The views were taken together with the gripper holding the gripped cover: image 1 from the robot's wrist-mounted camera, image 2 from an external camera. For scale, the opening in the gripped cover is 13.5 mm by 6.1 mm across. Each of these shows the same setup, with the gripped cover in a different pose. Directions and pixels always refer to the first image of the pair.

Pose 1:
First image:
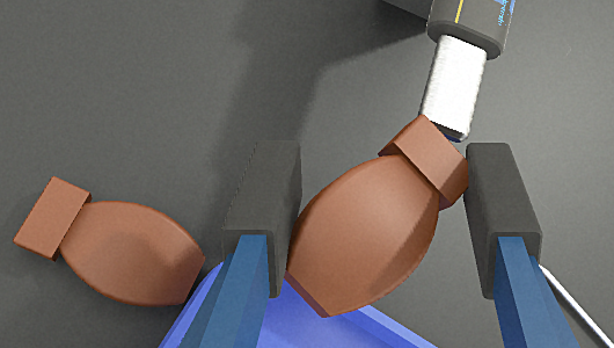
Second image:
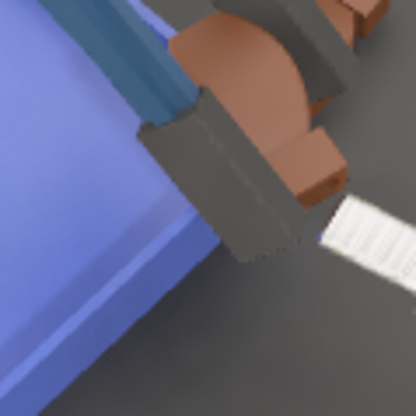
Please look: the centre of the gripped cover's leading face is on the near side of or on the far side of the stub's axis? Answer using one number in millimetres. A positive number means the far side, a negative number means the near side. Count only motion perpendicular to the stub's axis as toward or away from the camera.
-3.6
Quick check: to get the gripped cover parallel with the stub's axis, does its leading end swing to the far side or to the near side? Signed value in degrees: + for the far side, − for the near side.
-11
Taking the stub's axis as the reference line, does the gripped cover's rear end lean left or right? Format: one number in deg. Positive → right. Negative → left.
-26
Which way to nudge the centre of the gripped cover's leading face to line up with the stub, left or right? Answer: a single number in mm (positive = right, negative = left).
-1.1
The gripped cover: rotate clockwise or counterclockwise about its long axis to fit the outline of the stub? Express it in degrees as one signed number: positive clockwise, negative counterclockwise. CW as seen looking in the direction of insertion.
0
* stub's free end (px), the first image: (440, 134)
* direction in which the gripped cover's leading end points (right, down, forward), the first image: [0.64, -0.62, 0.45]

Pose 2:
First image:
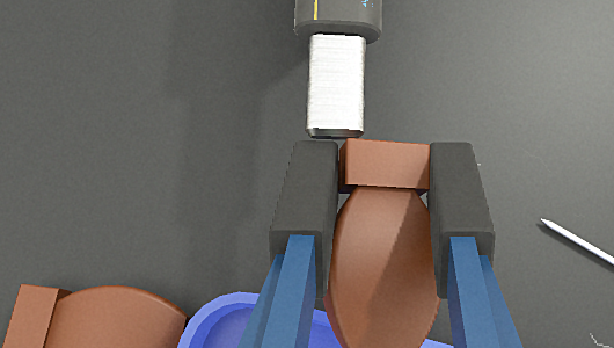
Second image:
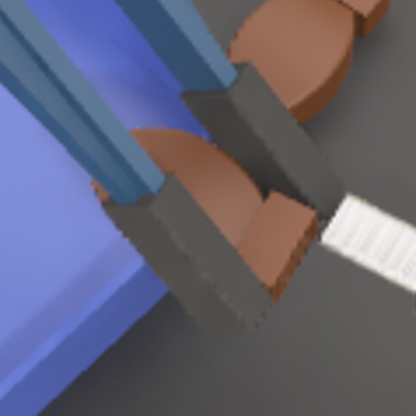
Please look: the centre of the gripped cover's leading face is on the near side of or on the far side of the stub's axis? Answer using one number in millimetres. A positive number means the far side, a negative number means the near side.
+1.0
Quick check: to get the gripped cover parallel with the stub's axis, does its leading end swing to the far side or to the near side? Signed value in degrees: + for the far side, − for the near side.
+2
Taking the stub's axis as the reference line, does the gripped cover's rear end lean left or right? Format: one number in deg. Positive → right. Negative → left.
0
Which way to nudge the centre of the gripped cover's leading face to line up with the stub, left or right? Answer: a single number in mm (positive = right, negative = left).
-10.5
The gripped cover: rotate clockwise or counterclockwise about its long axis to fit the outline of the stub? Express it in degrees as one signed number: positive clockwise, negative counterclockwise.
-8
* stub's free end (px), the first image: (334, 137)
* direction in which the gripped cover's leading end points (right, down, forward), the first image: [0.01, -0.96, 0.29]

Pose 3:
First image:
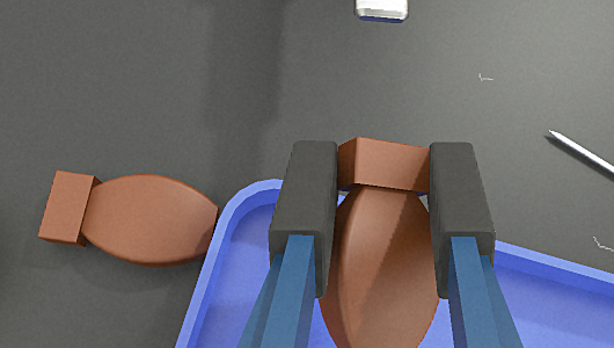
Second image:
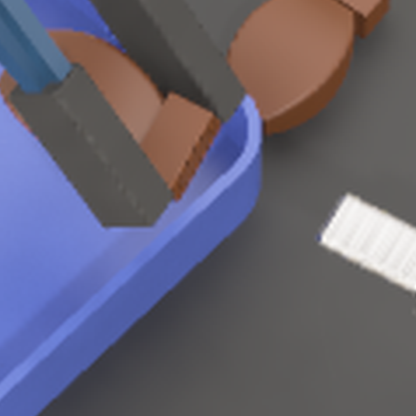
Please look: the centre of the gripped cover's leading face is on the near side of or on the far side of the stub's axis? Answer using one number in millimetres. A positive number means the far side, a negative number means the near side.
+1.0
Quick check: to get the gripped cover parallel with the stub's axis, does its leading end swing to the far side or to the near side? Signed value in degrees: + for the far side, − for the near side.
+1
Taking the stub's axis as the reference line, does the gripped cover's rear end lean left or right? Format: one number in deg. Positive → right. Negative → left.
-2
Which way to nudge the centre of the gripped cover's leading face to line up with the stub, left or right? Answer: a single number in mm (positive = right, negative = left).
-1.3
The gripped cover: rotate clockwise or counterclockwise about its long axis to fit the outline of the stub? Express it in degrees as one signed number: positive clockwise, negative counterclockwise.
-18
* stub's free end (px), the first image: (381, 19)
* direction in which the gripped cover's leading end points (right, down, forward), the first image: [0.04, -0.96, 0.27]

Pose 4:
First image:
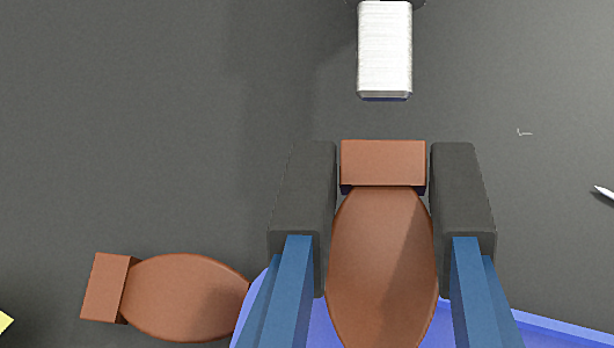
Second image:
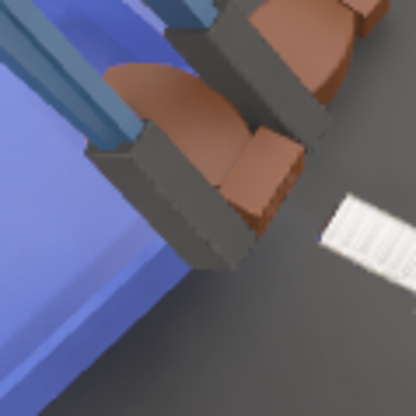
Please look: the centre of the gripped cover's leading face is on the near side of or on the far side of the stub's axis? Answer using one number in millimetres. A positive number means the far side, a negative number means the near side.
0.0
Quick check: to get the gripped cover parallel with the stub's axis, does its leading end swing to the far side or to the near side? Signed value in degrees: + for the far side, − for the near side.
0
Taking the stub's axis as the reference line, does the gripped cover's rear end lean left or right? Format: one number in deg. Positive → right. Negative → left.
0
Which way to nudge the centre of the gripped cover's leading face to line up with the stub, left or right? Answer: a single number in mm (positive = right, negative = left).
0.0
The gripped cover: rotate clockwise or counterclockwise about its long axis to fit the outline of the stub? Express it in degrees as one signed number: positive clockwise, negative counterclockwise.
0
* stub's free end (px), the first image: (384, 99)
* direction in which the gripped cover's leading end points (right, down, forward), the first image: [0.00, -0.95, 0.31]

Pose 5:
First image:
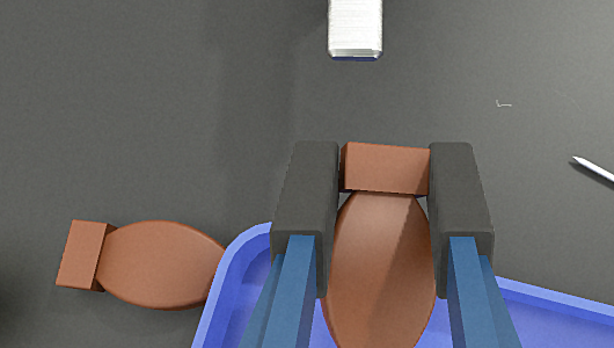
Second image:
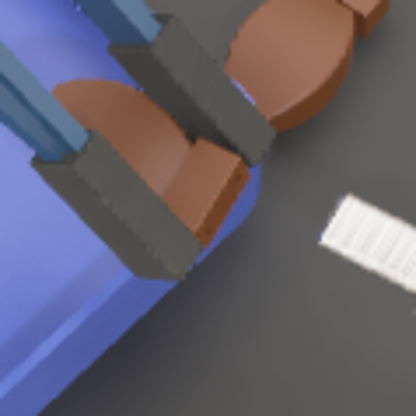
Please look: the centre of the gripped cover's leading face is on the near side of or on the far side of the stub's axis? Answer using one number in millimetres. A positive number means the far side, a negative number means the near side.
+1.7
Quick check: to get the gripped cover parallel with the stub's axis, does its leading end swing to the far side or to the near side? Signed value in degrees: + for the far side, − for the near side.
+8
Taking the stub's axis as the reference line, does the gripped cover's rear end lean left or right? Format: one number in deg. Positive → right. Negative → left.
-3
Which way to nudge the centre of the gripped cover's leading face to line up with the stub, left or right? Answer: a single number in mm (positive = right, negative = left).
-6.9
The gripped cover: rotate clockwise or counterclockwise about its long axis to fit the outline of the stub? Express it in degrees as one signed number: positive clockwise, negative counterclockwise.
-11
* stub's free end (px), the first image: (354, 58)
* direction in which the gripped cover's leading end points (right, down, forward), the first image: [0.06, -0.98, 0.19]
